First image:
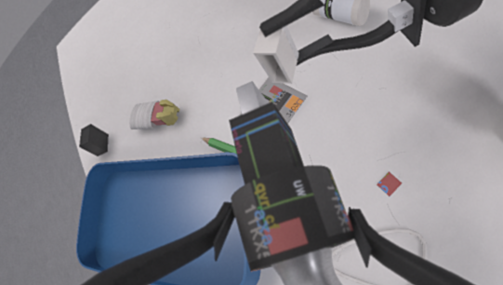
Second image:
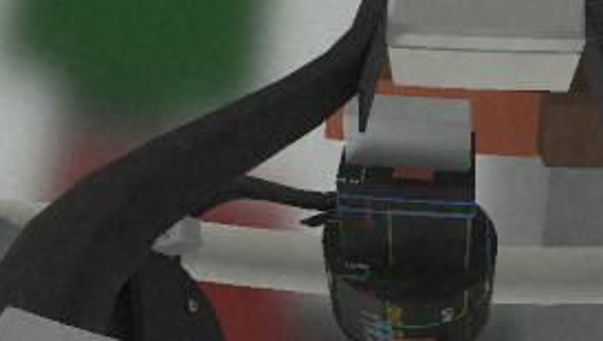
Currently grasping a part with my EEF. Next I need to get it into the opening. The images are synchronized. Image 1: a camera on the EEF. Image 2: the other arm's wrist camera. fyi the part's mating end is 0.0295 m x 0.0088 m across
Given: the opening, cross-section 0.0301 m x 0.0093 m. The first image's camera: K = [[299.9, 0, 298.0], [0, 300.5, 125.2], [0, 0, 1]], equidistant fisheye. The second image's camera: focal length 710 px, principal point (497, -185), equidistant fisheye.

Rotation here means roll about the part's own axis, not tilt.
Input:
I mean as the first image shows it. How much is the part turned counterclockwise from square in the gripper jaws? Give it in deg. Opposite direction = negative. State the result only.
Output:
18
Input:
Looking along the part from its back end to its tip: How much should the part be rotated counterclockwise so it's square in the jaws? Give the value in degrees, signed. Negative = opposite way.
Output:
-18
